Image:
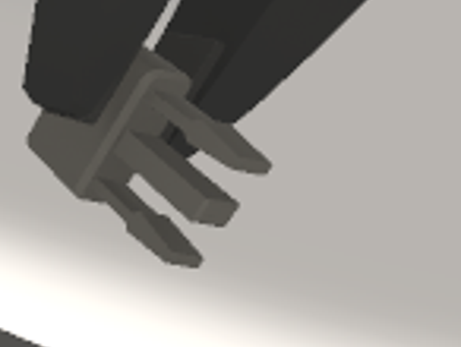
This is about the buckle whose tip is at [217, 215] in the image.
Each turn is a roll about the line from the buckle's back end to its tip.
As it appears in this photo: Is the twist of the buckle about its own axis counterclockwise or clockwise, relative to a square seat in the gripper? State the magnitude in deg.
17° counterclockwise
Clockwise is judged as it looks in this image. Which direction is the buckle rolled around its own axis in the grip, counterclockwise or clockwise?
counterclockwise
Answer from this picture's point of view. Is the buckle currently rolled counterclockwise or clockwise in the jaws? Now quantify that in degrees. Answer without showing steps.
17° counterclockwise
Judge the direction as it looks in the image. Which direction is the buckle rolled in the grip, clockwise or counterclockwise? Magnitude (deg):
17° counterclockwise
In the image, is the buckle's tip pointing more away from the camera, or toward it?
toward
